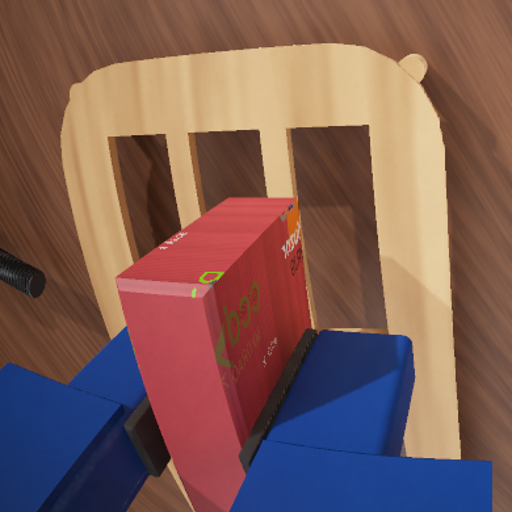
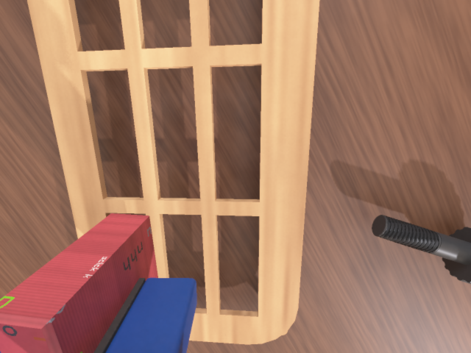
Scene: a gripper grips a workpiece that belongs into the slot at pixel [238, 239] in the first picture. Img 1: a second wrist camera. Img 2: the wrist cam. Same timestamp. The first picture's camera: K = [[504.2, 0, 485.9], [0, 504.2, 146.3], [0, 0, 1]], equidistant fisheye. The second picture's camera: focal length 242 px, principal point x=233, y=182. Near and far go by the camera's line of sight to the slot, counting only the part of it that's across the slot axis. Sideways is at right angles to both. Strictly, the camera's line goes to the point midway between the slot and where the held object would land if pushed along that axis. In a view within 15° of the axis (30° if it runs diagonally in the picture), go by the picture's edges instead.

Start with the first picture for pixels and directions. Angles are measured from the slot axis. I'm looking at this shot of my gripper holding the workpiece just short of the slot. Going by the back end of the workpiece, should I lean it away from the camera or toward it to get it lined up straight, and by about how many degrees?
Away from the camera, 5.1°

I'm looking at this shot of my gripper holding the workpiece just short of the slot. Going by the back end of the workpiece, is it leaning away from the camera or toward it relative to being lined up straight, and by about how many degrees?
Toward the camera, 5.1°

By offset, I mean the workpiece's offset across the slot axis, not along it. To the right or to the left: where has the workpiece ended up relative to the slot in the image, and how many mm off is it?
To the right, 12.8 mm

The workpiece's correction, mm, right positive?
-12.8 mm
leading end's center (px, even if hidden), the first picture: x=277, y=306
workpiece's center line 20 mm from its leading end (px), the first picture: x=241, y=368
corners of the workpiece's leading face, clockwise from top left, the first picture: x=236, y=201, x=293, y=202, x=319, y=394, x=268, y=391
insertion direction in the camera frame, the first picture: [-0.07, -0.23, 0.97]
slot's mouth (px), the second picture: x=184, y=266
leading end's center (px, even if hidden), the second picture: x=141, y=266
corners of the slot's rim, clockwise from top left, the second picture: x=159, y=214, x=201, y=214, x=206, y=313, x=169, y=311
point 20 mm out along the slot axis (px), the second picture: x=165, y=307
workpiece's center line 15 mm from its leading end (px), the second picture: x=113, y=304
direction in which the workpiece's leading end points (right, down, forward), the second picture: [0.13, -0.35, 0.93]
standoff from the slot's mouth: 11.4 mm
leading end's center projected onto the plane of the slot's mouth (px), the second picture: x=155, y=247
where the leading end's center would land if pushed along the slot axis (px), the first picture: x=294, y=275
